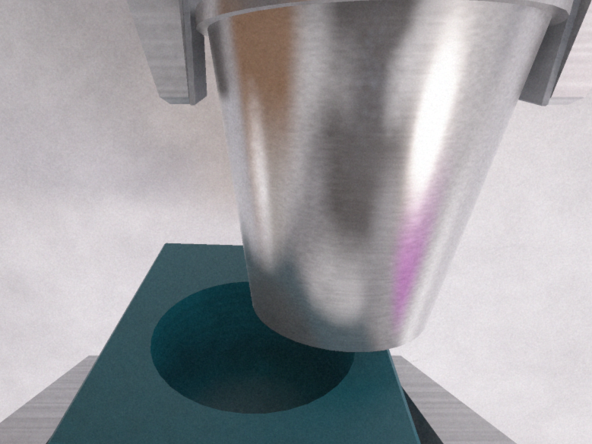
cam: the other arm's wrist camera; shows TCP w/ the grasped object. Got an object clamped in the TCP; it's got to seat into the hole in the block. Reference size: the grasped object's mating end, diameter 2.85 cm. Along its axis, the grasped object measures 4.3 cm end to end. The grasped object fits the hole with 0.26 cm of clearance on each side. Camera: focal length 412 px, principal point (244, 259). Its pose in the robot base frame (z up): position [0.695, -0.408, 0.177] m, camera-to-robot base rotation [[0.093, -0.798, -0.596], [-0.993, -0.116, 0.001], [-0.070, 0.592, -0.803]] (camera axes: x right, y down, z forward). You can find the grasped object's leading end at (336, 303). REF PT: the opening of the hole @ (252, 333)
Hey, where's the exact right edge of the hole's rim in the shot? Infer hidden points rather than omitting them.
(354, 341)
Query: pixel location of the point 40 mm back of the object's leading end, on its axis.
(362, 36)
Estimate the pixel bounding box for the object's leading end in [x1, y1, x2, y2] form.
[252, 269, 426, 352]
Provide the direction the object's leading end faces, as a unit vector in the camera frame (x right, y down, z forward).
[0.00, 0.93, 0.38]
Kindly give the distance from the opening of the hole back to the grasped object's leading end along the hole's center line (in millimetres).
3.9 mm
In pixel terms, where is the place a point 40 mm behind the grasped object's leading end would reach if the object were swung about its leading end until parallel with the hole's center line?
(367, 34)
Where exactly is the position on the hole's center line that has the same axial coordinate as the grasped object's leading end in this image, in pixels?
(252, 314)
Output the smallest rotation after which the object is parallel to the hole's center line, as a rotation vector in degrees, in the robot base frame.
[1, -6, 0]
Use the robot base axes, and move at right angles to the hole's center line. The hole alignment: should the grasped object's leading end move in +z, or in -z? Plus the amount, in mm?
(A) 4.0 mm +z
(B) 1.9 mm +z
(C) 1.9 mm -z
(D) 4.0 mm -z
A
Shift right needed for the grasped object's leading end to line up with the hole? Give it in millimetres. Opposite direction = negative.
-13.7
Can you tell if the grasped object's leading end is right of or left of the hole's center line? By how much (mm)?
Right, 13.7 mm
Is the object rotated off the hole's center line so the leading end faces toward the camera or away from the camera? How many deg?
Toward, 6.1°
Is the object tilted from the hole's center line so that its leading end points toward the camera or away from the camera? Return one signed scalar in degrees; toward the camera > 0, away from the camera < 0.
6.1
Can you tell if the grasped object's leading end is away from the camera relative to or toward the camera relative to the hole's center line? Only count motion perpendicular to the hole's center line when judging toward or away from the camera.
Away
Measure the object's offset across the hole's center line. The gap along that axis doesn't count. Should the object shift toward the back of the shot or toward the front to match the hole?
Toward the front
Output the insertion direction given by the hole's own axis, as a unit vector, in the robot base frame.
[-0.98, -0.11, 0.14]
